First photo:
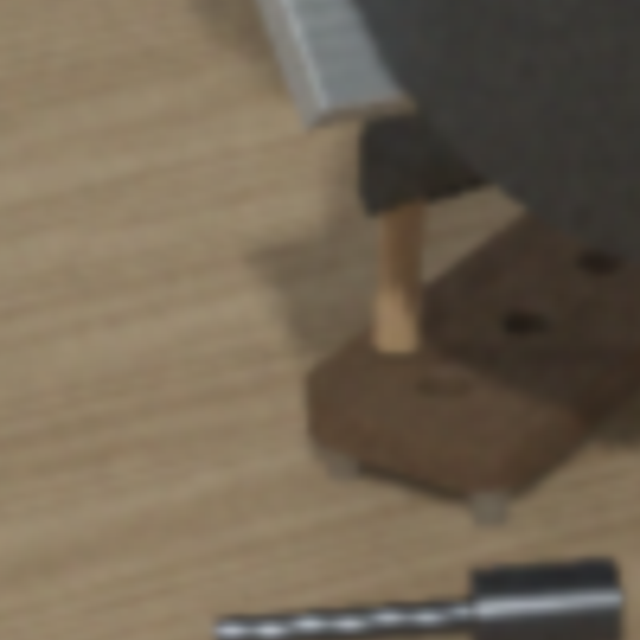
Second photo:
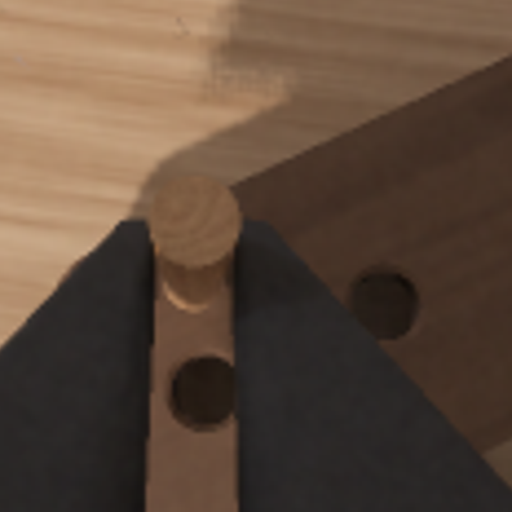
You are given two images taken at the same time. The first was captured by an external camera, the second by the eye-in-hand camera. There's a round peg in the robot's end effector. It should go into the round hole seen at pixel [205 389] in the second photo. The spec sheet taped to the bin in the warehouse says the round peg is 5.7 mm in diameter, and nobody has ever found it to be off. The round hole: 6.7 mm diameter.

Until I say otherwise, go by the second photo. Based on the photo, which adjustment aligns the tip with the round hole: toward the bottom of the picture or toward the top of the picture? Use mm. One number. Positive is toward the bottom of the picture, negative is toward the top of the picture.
10.1
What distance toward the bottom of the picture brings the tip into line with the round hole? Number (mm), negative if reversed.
10.1
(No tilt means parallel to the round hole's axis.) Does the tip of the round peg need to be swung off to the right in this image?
Yes.
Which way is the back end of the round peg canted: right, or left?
It's canted right.
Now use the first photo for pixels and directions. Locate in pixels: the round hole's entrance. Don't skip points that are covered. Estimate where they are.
(446, 383)
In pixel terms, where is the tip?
(396, 343)
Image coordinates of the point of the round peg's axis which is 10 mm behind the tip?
(399, 271)
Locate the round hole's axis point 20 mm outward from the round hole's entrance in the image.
(440, 240)
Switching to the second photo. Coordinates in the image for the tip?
(193, 280)
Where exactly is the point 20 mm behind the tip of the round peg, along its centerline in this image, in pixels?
(194, 253)
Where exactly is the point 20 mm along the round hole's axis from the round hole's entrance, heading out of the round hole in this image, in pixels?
(183, 389)
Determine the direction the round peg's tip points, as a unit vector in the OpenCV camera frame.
[-0.02, 0.22, 0.97]
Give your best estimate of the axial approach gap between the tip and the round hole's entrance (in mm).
1.4 mm
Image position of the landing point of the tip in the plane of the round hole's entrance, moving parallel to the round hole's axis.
(195, 282)
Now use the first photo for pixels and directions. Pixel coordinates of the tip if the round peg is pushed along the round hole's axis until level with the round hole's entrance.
(396, 353)
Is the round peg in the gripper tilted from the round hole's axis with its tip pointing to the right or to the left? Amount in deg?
left, 5°
